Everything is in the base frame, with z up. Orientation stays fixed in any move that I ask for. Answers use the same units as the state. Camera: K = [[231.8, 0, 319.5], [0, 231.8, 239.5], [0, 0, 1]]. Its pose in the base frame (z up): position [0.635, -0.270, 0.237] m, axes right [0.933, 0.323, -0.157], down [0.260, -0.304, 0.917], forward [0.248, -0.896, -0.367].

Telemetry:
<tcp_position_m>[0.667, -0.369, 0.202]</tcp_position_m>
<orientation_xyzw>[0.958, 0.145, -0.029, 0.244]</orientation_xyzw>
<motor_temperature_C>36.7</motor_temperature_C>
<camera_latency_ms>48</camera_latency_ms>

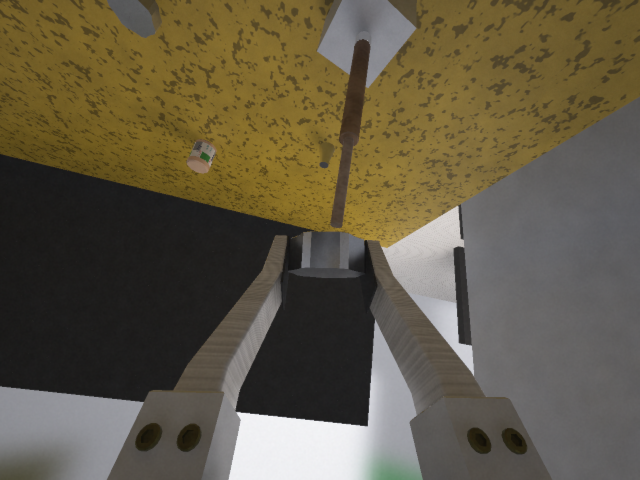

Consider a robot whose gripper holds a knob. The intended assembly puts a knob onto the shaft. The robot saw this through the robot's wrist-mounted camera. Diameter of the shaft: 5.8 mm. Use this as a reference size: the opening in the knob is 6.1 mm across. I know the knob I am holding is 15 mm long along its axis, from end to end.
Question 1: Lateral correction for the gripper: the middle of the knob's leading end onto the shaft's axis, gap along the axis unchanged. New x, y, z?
[0.669, -0.366, 0.202]
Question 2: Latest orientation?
[0.958, 0.145, -0.029, 0.244]
